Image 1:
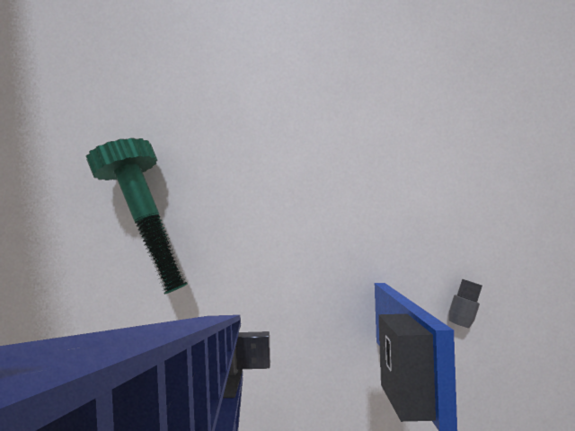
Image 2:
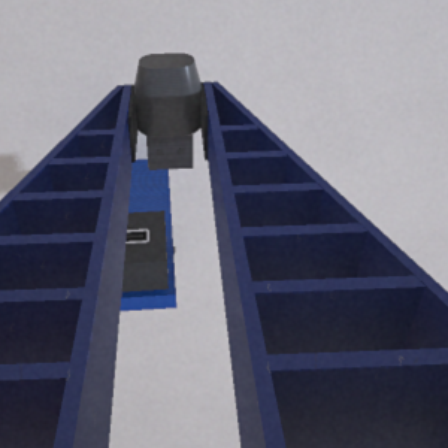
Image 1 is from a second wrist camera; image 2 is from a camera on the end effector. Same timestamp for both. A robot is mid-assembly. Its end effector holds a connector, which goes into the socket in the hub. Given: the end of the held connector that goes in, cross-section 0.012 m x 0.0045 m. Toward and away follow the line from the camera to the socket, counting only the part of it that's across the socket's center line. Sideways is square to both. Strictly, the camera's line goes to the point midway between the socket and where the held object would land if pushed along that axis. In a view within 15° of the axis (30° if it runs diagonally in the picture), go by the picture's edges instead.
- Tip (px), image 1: x=269, y=349
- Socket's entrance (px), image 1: x=388, y=352
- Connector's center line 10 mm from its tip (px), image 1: x=242, y=350
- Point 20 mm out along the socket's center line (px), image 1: x=345, y=354
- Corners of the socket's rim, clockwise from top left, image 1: x=386, y=337, x=389, y=341, x=390, y=369, x=386, y=363
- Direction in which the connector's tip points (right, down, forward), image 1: [1.00, -0.03, 0.00]
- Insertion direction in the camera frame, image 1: [1.00, -0.03, 0.00]
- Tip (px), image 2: x=171, y=164
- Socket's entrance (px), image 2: x=130, y=236
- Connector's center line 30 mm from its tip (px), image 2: x=166, y=61
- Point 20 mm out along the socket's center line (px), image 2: x=125, y=195
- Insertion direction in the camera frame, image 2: [0.03, 0.84, 0.54]
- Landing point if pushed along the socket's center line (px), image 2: x=176, y=295
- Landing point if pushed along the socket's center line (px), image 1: x=412, y=345
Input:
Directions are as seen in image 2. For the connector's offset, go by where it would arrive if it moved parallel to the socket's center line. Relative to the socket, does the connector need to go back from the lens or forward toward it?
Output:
Back from the lens, 29.1 mm.
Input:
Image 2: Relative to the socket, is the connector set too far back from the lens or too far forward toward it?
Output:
Too far forward toward the lens, 29.1 mm.
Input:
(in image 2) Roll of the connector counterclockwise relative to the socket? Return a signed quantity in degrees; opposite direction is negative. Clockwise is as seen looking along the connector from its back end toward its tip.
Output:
-2
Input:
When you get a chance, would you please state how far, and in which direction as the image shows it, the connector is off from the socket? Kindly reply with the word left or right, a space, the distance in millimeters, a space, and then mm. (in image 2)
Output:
right 14.4 mm
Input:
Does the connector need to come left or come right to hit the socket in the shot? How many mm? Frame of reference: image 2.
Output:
Left, 14.4 mm
